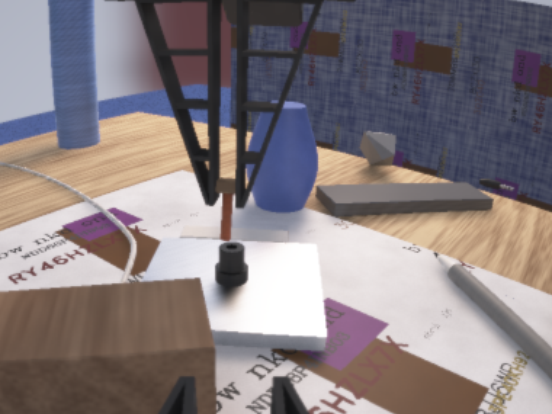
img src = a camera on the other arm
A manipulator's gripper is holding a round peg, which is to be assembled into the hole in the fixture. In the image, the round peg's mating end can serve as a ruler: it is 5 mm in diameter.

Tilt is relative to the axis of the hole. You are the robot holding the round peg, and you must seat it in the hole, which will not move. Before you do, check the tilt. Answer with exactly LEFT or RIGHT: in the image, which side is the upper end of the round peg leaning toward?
RIGHT

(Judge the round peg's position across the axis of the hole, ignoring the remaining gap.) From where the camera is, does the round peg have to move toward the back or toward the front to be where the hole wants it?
back

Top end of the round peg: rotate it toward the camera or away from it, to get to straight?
Toward

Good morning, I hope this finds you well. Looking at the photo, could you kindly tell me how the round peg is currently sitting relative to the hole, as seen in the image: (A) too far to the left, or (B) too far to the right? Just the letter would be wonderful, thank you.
A

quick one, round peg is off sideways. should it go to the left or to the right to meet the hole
to the right
